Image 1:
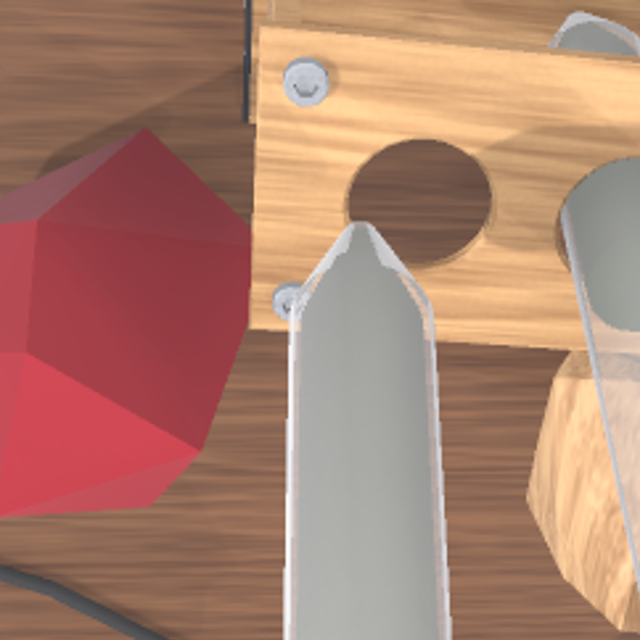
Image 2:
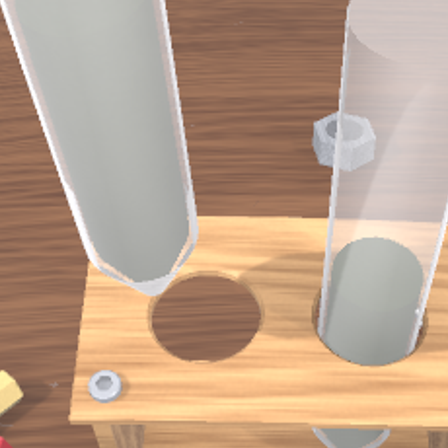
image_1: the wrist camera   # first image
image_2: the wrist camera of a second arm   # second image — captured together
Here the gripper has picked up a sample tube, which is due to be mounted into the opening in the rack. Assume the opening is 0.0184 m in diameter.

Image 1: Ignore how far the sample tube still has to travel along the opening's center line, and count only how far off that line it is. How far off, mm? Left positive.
7.8 mm
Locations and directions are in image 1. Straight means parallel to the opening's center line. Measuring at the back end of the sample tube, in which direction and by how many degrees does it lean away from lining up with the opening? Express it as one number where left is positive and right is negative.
+2°
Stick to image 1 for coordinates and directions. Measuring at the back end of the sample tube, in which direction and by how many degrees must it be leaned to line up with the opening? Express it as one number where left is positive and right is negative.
-2°
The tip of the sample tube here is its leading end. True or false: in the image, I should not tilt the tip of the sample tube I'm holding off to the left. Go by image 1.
False
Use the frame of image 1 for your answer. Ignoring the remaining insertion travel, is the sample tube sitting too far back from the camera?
No.
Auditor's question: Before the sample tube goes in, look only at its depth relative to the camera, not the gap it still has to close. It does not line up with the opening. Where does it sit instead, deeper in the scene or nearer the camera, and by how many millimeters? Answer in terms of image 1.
Nearer the camera, 2.0 mm
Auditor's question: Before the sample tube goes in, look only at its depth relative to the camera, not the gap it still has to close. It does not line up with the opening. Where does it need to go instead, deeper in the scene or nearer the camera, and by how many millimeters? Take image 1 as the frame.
Deeper in the scene, 2.0 mm
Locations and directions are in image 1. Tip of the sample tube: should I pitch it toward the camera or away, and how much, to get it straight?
Away, 5°
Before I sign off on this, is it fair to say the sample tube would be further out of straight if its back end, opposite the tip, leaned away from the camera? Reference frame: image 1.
Yes
